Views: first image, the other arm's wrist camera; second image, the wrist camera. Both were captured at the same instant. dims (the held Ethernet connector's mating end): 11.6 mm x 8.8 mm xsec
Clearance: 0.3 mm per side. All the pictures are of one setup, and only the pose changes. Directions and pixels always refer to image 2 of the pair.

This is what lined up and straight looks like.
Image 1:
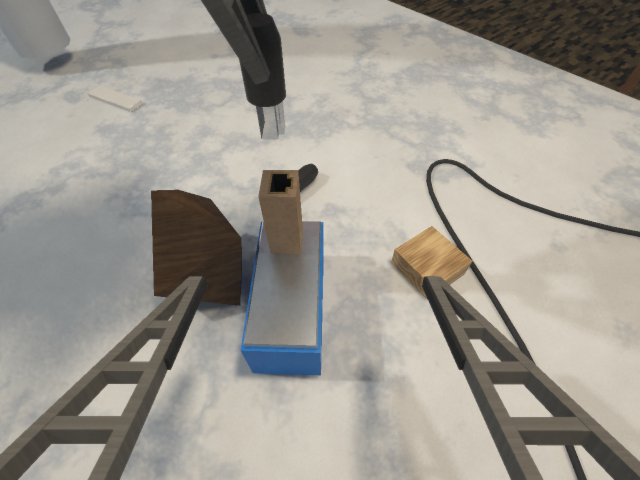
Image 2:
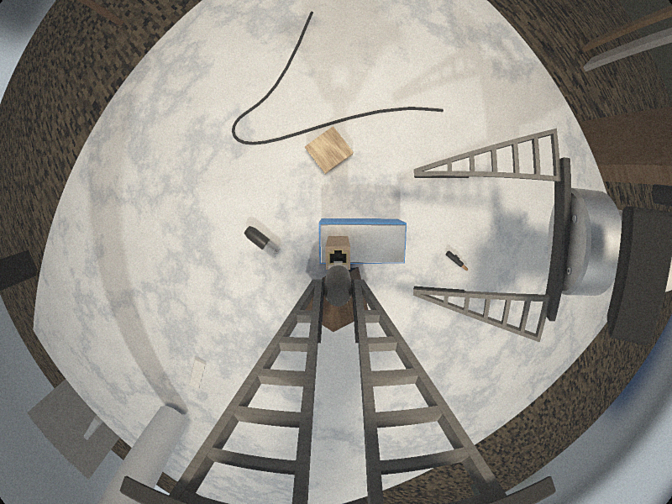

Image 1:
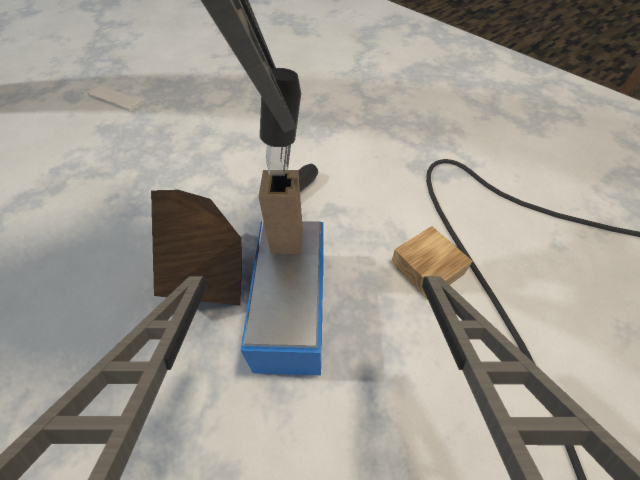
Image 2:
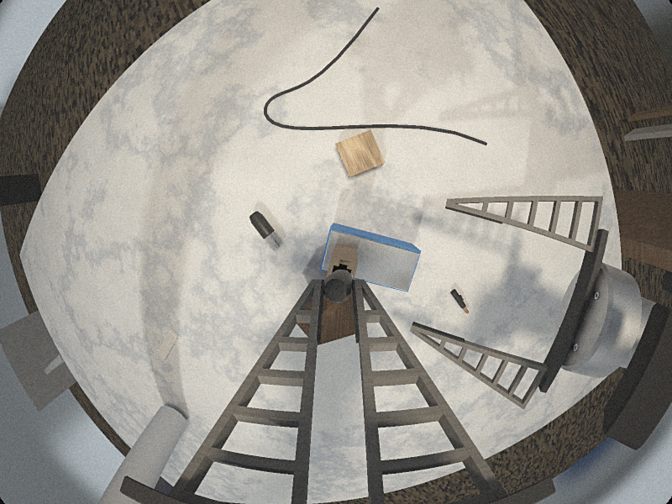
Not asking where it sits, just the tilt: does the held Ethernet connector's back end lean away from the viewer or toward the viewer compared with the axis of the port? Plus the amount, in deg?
11° toward
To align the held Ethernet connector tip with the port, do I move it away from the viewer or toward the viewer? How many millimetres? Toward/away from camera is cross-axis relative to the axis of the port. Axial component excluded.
1 mm toward
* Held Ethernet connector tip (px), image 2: (343, 279)
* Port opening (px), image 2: (341, 272)
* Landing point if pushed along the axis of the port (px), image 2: (344, 273)
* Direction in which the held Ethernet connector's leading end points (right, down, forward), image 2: [0.12, -0.01, 0.99]

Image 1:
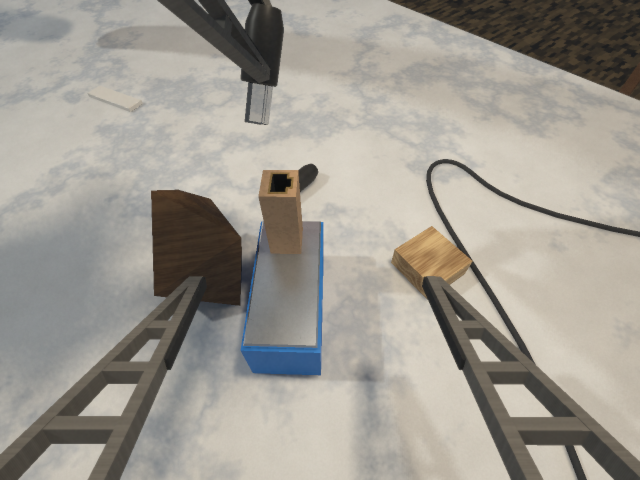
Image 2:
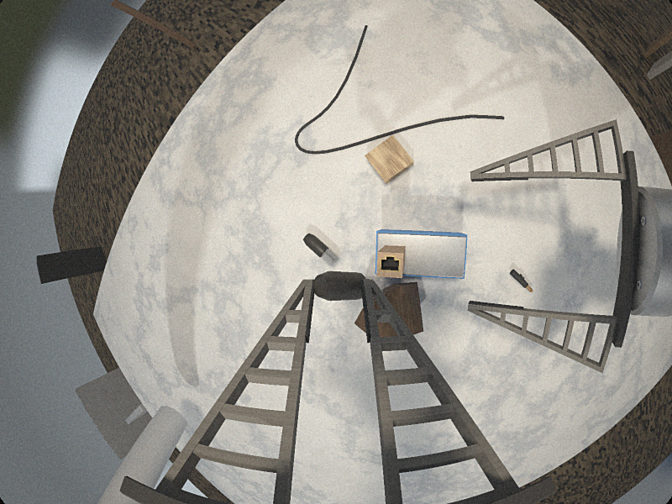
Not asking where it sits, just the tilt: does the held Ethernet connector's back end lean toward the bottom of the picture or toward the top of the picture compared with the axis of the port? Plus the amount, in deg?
10° up
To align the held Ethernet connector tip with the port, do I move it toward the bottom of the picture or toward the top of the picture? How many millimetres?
7 mm up
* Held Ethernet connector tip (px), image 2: (375, 285)
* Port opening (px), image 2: (390, 265)
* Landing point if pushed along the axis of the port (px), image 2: (382, 275)
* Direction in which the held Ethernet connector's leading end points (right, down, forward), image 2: [0.75, 0.09, 0.66]

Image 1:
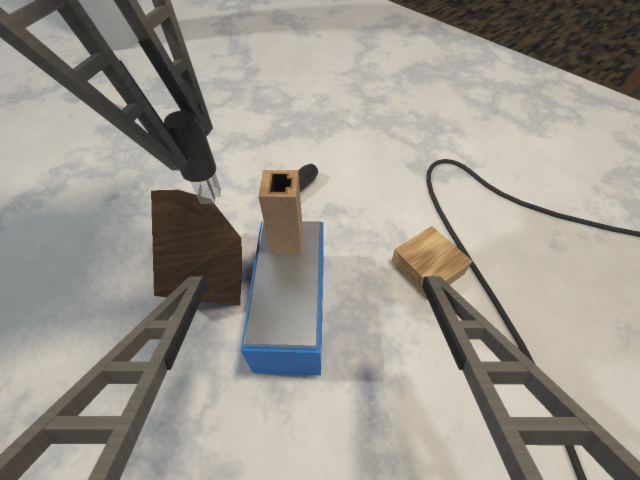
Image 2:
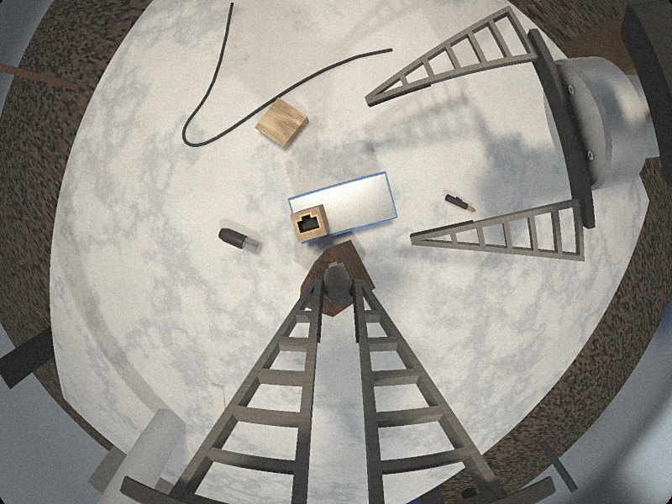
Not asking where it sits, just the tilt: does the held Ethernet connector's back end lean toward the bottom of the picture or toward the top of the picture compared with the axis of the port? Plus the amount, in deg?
1° up
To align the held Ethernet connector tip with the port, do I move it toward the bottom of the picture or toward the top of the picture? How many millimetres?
28 mm up
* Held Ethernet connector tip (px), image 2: (335, 270)
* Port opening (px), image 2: (308, 224)
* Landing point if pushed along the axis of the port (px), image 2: (335, 270)
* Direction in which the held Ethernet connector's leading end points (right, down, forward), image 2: [-0.03, -0.20, 0.98]

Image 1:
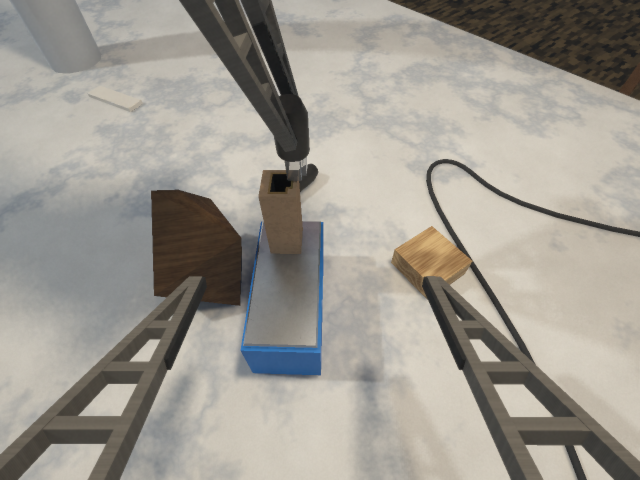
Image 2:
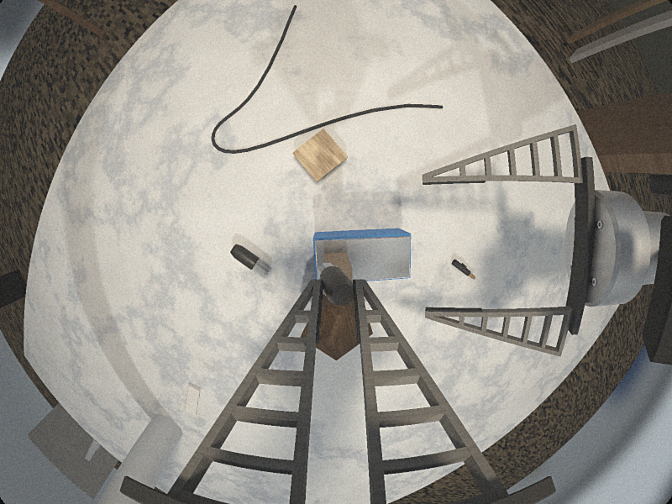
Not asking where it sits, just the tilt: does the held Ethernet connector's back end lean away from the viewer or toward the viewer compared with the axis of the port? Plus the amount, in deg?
0°
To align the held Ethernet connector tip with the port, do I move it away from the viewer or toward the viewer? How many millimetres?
8 mm away
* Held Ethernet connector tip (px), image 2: (326, 271)
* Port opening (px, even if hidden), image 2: (338, 282)
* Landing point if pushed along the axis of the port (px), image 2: (326, 271)
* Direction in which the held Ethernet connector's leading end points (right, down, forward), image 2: [-0.21, -0.18, 0.96]

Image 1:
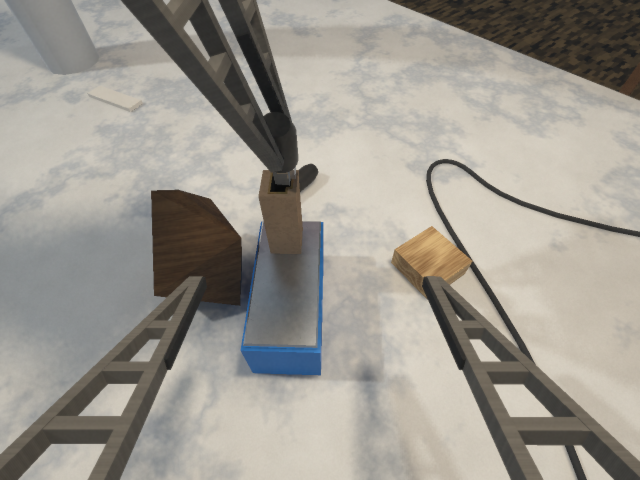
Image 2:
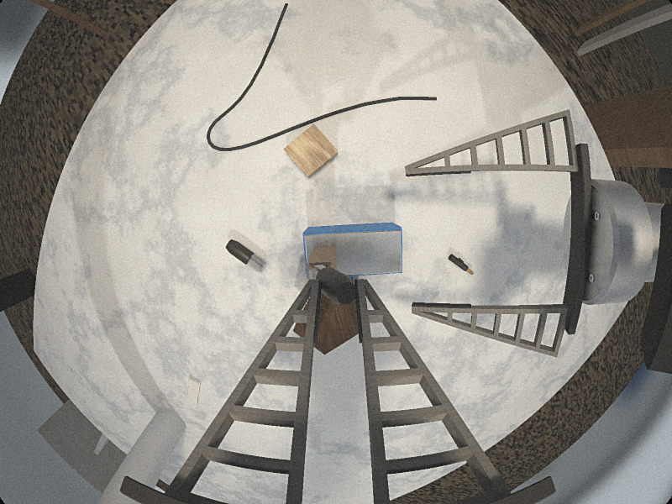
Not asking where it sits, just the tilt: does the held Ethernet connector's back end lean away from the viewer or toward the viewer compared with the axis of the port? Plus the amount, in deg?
9° toward
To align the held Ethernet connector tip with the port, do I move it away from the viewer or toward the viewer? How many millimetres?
2 mm away
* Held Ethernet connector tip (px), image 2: (318, 273)
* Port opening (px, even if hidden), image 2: (322, 275)
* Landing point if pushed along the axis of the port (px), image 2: (318, 271)
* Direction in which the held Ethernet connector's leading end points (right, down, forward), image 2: [-0.38, -0.14, 0.92]
